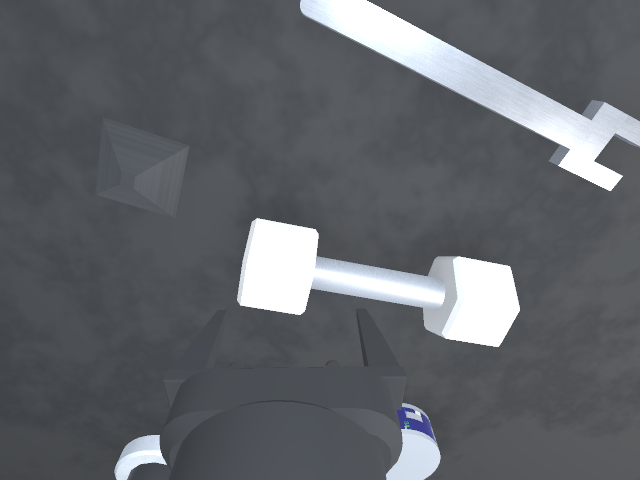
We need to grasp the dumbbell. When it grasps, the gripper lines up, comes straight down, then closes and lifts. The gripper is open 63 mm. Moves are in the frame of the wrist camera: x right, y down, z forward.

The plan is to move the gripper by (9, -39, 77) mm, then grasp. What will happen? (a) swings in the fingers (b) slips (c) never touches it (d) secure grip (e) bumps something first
e

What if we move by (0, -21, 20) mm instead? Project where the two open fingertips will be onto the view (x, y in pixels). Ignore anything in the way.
(236, 267) and (352, 266)

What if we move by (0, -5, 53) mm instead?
(248, 288) and (348, 287)
